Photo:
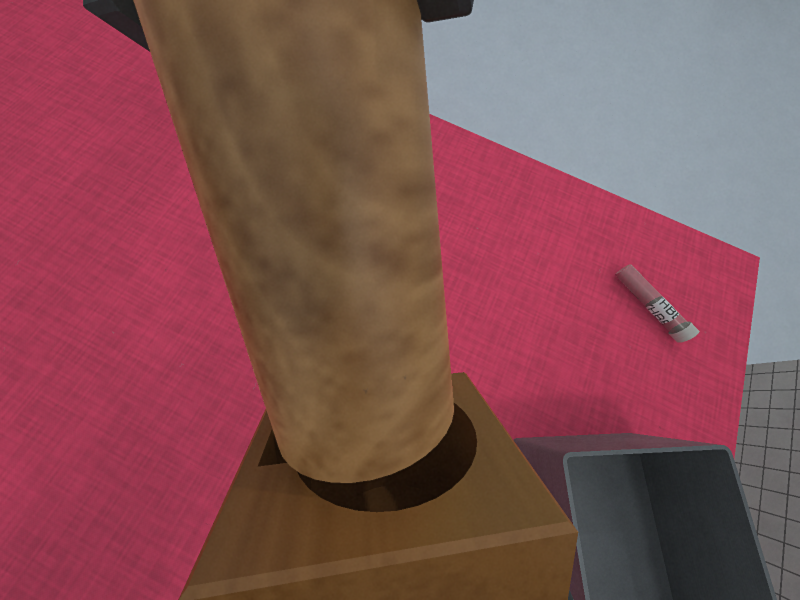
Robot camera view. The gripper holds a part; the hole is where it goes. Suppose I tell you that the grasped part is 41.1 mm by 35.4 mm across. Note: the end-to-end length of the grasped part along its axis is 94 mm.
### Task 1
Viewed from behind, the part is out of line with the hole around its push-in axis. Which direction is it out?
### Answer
Clockwise
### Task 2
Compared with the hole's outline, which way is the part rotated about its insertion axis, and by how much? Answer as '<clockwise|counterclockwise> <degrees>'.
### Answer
clockwise 30
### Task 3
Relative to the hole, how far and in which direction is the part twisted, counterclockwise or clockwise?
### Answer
It's twisted 30° clockwise.
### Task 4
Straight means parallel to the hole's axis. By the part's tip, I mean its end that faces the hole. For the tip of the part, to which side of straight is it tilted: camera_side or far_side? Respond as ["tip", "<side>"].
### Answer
["tip", "far_side"]
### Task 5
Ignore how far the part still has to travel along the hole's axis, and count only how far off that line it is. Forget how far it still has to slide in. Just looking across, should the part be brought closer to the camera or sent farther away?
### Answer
closer
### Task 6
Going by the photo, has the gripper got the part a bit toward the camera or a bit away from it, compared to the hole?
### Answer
A bit away from the camera, 2 mm.
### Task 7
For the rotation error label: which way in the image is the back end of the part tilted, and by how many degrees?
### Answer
Left, 5°
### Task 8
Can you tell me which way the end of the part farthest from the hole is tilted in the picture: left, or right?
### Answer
Left
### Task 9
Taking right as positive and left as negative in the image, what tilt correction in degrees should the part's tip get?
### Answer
-5°
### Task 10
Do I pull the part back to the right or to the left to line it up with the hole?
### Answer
right
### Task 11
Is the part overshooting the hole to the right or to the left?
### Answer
left
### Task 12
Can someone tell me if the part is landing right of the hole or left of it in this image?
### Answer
It's landing left of it.
